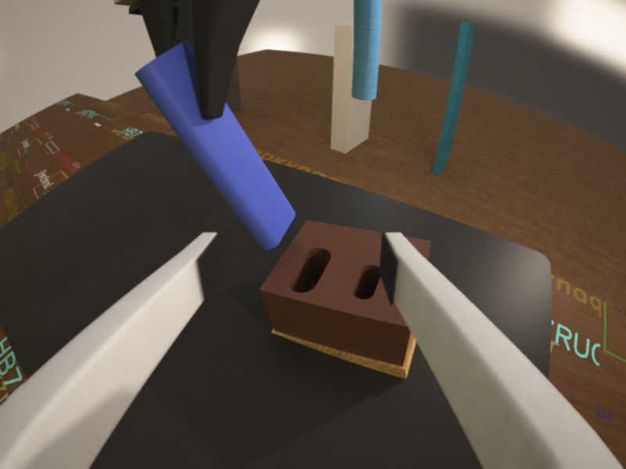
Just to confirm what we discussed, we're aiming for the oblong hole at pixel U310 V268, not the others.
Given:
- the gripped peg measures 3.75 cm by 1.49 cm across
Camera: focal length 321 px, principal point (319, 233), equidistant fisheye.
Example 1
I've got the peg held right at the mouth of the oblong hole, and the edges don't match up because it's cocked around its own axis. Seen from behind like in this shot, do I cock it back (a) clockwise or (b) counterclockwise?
b
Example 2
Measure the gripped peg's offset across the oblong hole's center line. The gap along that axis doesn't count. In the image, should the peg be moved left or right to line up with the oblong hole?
Right
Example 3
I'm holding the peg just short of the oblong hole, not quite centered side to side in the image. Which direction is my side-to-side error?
Leftward.
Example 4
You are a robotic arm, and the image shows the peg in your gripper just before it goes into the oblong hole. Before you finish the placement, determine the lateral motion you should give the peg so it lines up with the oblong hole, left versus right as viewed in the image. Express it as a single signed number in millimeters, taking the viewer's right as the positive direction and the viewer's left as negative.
+15 mm
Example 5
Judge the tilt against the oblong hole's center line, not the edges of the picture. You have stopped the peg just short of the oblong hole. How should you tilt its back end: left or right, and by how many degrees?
Right, 18°
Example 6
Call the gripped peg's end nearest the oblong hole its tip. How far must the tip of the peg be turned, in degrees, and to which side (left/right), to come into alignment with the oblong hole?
18 degrees, left
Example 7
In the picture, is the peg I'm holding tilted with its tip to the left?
No
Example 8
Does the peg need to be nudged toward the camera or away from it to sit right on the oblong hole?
Toward it
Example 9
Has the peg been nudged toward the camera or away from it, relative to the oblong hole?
Away from it
